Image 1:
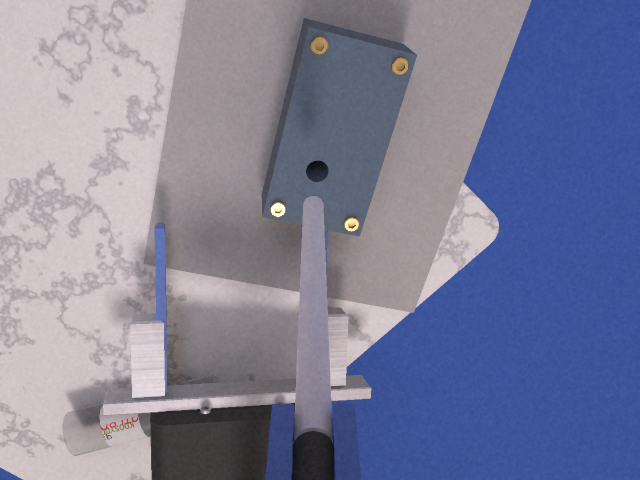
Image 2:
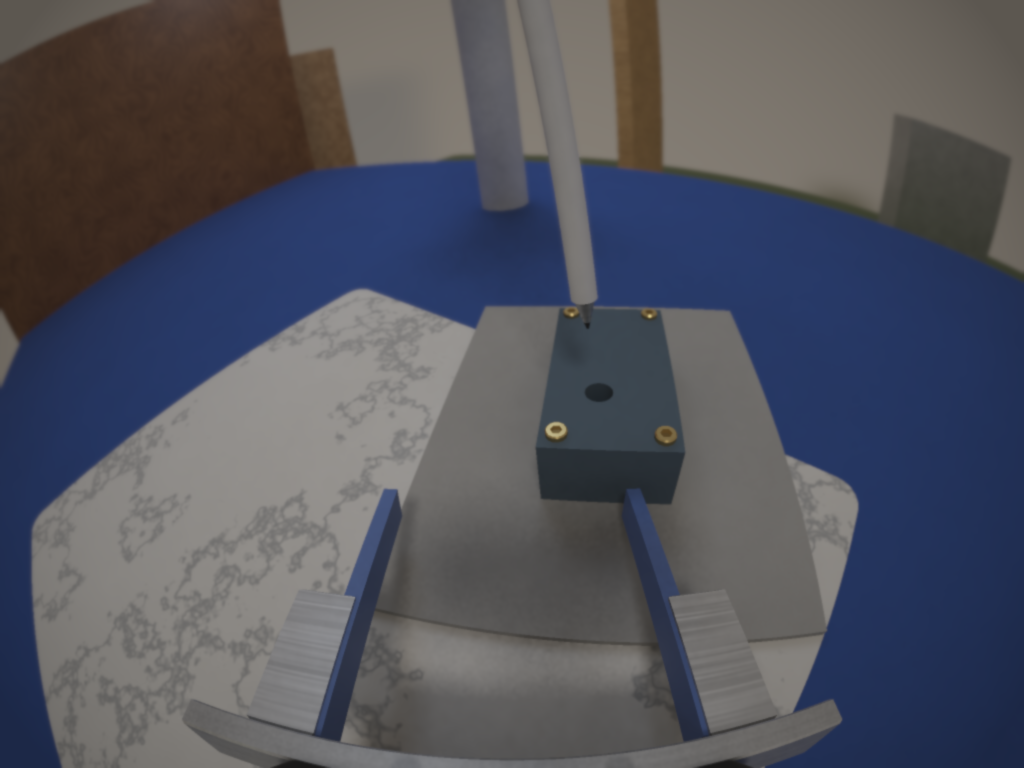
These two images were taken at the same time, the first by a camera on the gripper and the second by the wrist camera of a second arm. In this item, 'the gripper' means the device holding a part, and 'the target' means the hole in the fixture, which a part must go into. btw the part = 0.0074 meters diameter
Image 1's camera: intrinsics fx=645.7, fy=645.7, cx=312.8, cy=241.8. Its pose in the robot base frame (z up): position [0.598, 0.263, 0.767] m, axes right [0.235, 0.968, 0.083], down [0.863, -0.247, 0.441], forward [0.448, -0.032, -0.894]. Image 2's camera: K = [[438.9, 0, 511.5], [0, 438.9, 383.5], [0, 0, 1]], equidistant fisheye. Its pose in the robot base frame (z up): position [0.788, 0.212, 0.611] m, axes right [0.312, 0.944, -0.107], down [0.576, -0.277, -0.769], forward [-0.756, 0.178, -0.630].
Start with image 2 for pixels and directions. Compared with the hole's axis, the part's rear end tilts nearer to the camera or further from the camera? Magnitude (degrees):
further, 1 degree
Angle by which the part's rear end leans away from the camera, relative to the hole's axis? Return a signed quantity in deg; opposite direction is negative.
+1
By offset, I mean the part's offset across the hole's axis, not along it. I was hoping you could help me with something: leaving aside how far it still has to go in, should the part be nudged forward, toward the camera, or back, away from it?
back
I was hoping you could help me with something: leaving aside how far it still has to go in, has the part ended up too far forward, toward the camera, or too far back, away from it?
forward
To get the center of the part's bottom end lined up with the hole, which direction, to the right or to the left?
right
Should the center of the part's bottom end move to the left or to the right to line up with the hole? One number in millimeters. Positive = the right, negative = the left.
+3.6
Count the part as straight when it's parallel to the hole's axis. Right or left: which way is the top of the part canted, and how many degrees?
Left, 5 degrees
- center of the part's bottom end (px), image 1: (313, 196)
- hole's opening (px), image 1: (317, 171)
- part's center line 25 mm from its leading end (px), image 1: (313, 221)
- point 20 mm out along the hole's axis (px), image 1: (322, 189)
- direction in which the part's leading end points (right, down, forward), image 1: [0.00, -0.41, 0.91]
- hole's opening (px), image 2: (598, 392)
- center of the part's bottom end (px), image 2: (587, 328)
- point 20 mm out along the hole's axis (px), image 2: (600, 341)
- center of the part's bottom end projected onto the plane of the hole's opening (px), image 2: (587, 395)
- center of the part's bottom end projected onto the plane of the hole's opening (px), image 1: (308, 172)
